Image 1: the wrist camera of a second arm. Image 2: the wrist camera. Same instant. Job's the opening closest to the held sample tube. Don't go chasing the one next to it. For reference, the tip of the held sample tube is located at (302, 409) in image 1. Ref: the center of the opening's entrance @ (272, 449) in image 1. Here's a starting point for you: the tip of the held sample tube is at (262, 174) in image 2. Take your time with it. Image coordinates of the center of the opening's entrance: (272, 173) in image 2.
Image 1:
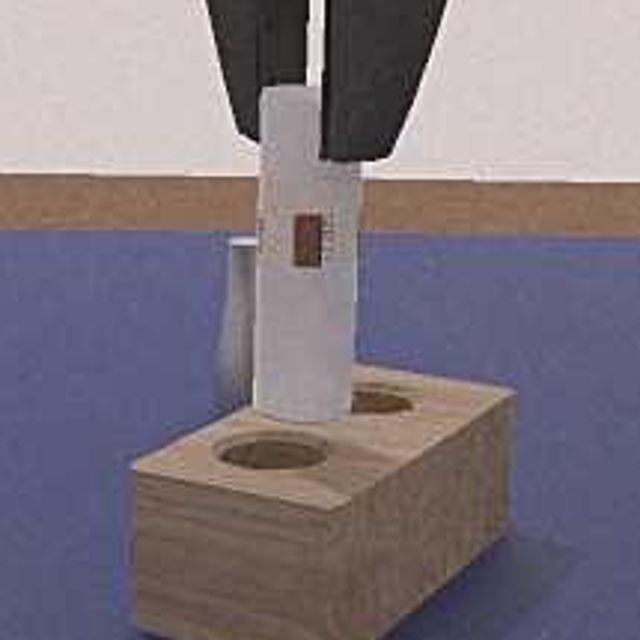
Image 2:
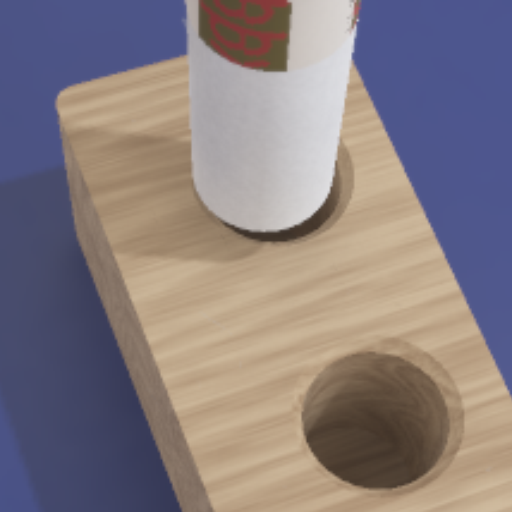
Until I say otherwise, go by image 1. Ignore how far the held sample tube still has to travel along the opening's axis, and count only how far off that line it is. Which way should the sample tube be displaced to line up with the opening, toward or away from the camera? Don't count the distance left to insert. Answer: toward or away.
toward
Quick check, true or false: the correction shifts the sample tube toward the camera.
True
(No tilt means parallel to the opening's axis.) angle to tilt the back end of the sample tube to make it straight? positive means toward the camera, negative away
-2°
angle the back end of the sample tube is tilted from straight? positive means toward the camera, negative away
+2°
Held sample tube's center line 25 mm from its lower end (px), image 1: (306, 281)
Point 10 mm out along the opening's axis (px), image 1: (273, 398)
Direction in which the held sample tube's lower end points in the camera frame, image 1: [-0.05, 0.96, 0.27]
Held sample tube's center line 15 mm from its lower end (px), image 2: (267, 96)
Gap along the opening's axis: 7.2 mm
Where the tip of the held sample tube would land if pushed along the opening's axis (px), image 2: (258, 207)
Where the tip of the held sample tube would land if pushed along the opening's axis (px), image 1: (301, 446)
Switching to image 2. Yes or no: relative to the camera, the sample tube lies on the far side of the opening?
No
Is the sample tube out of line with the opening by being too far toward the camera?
Yes
